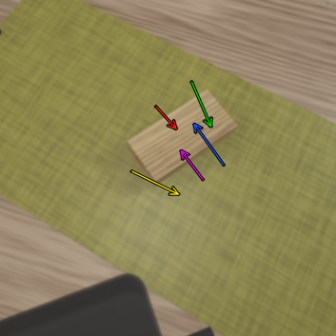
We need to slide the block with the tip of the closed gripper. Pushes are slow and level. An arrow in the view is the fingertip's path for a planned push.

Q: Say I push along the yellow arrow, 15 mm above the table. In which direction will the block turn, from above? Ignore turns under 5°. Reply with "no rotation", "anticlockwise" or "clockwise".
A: anticlockwise
